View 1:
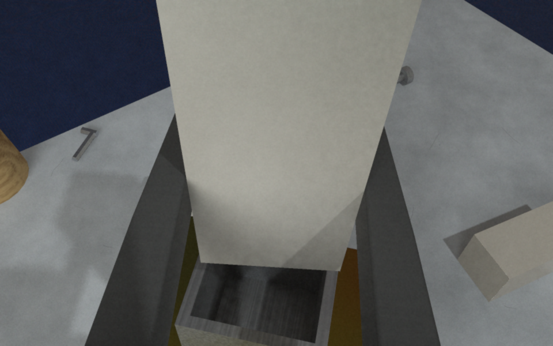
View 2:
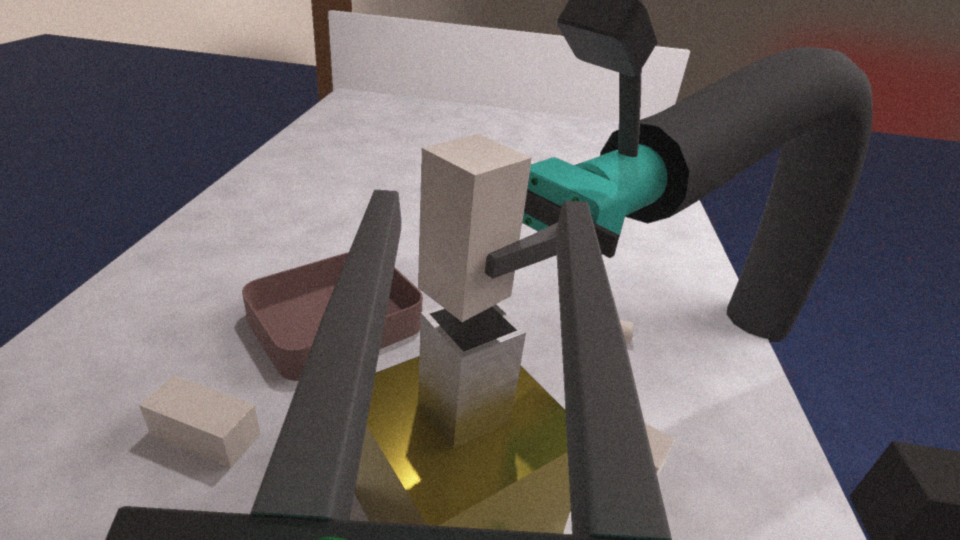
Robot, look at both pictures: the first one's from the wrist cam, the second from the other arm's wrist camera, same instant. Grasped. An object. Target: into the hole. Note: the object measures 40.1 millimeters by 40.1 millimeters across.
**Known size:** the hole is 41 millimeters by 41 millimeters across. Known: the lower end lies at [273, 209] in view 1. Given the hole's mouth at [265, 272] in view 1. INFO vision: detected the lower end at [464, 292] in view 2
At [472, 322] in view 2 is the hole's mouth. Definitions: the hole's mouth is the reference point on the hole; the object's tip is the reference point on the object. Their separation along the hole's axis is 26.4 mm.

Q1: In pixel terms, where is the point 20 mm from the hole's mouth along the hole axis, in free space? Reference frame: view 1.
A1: [267, 242]
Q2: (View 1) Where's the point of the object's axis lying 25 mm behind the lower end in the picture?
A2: [277, 157]
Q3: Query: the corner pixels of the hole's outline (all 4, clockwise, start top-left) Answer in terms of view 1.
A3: [224, 212], [332, 233], [315, 343], [189, 315]
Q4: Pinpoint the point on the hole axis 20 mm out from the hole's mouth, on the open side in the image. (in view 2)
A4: [475, 297]
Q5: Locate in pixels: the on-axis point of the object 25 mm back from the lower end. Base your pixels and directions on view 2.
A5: [467, 257]
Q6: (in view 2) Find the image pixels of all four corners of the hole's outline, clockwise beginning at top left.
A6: [429, 313], [481, 296], [517, 330], [463, 351]
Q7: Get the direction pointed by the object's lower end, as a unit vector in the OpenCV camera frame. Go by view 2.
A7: [-0.08, 0.83, 0.55]
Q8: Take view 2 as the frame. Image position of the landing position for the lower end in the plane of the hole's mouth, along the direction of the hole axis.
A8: [461, 326]
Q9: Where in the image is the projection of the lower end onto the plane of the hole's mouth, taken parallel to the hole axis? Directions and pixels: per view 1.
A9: [271, 250]
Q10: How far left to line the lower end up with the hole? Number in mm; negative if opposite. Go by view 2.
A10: -6.9
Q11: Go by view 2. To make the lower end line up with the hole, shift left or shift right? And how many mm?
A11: 6.9 mm right
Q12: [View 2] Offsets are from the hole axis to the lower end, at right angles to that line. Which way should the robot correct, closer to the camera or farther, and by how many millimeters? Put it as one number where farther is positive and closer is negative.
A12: +5.0 mm
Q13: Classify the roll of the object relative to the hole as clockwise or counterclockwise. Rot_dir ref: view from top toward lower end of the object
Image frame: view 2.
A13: Counterclockwise
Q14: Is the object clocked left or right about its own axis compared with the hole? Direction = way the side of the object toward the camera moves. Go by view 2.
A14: Right
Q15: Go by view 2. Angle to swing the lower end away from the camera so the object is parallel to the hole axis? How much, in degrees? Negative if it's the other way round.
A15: 0.0
